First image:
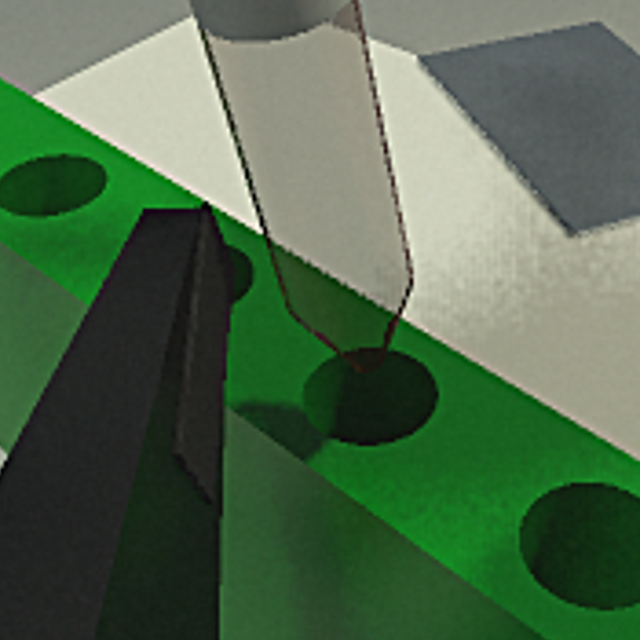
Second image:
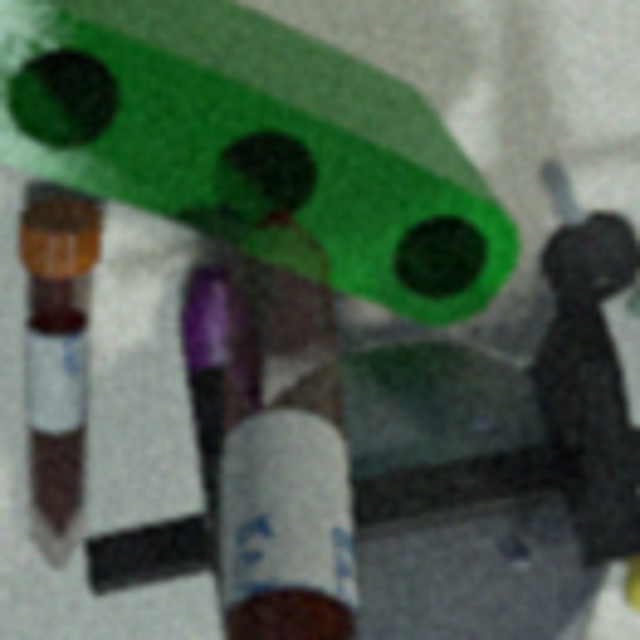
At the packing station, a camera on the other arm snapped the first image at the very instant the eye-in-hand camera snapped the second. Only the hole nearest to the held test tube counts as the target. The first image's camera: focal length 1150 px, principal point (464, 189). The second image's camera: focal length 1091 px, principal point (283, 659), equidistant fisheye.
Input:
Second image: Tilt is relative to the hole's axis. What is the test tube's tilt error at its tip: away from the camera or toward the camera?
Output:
The tip is off by 6° toward the camera.

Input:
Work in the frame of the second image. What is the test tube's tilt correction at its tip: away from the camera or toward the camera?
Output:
The tip needs 6° away from the camera.

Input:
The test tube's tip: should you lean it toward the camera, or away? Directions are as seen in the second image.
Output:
away

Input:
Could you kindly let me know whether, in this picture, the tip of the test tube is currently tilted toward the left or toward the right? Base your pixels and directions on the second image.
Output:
The tip is tilted toward the right.

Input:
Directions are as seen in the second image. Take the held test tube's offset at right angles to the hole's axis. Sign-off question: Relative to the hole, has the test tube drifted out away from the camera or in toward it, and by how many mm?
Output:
Out away from the camera, 3.4 mm
